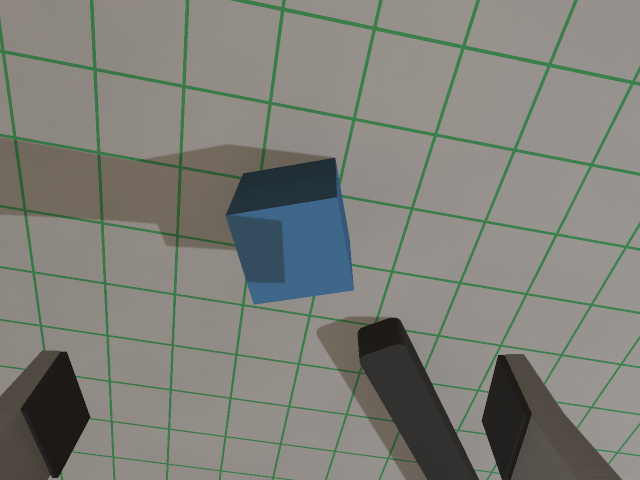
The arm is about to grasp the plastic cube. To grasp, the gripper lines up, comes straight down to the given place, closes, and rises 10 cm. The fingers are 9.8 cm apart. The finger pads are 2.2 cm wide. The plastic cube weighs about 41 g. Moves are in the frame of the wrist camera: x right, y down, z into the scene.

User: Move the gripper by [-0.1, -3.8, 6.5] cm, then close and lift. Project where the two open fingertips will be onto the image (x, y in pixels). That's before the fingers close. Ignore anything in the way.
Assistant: [163, 233] and [423, 234]

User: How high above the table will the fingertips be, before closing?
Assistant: 1.3 cm

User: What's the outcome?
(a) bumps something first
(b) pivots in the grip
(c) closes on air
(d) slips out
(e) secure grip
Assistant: e

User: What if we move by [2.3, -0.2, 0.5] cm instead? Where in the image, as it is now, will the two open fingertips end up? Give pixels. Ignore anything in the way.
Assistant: [181, 369] and [573, 372]

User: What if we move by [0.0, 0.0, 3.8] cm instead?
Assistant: [140, 348] and [445, 350]

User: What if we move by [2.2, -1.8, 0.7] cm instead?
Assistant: [182, 306] and [566, 308]
